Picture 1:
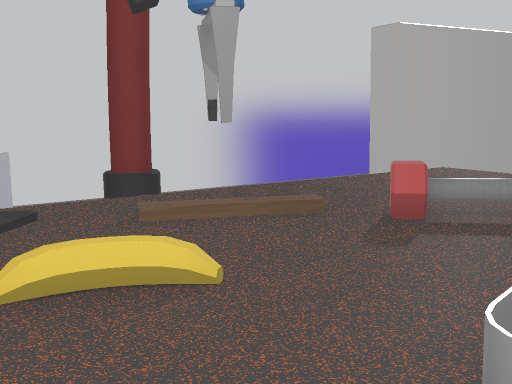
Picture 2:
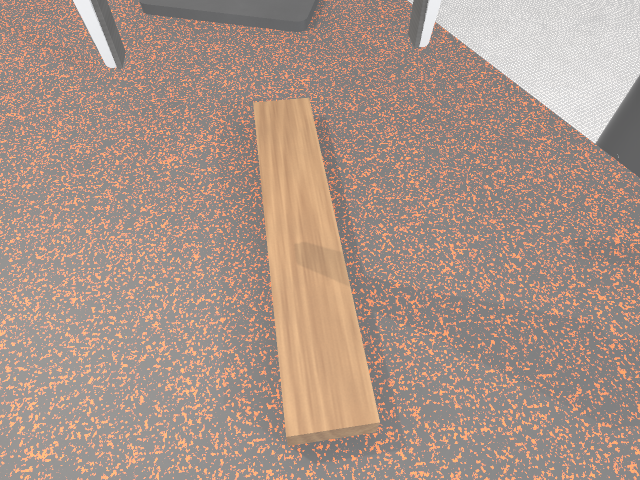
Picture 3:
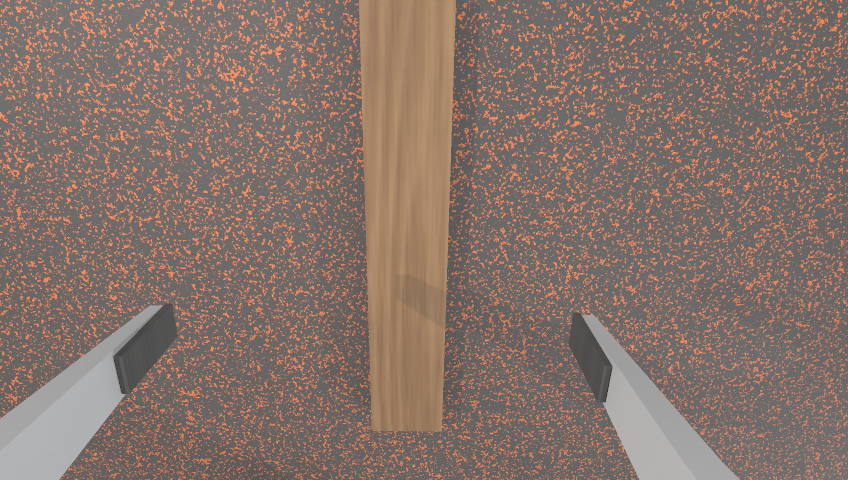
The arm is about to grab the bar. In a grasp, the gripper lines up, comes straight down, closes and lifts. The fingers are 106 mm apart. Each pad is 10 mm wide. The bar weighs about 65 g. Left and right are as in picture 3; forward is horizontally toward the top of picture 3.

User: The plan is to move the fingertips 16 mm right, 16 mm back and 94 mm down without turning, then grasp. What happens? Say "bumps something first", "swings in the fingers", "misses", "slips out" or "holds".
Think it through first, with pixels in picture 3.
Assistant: Open fingertips: (311, 245) and (543, 250)
Their height above the table: 8 mm
Way in: clear.
The fingers overlap it by 7 mm from their tips.
Width at the pads: 35 mm
Once gripped, the pads press on it head-on.
Weight: about 65 g
Center of mass: (407, 242), 2 mm horizontally from the middle of where it's gripped
The pads can hold that.
Answer: holds

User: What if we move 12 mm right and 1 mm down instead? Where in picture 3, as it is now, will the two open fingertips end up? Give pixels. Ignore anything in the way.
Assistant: (223, 317) and (613, 325)

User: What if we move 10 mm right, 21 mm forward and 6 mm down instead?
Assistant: (207, 238) and (608, 248)

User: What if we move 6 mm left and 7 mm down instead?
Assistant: (164, 306) and (540, 314)

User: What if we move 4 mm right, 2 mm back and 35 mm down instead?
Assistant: (235, 272) and (551, 280)
